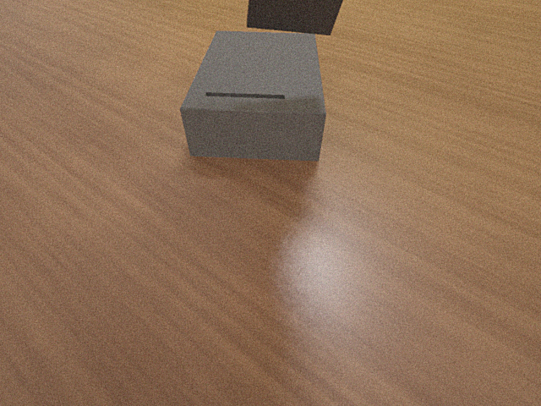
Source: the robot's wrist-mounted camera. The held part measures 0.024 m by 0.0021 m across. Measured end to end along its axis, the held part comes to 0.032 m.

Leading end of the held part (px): [289, 29]
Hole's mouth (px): [245, 95]
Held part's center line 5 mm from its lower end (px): [293, 12]
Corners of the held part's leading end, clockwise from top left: [246, 22], [329, 31], [330, 36], [246, 28]
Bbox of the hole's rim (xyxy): [204, 92, 284, 98]
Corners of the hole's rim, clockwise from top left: [206, 92], [284, 95], [284, 98], [204, 96]

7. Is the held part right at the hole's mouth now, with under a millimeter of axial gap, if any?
No
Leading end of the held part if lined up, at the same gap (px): [242, 37]
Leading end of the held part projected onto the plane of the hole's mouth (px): [286, 86]

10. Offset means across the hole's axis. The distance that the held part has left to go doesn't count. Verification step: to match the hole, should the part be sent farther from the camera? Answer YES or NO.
NO

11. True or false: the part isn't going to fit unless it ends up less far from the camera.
True

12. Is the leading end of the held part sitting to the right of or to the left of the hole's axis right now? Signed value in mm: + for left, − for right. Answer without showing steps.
-13

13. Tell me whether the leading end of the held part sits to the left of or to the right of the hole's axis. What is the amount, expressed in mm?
Right, 13 mm

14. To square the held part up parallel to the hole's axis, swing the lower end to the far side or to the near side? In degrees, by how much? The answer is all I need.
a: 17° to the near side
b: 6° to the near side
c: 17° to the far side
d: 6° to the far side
a

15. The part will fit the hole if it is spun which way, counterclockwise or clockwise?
clockwise

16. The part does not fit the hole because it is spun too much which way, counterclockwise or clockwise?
counterclockwise
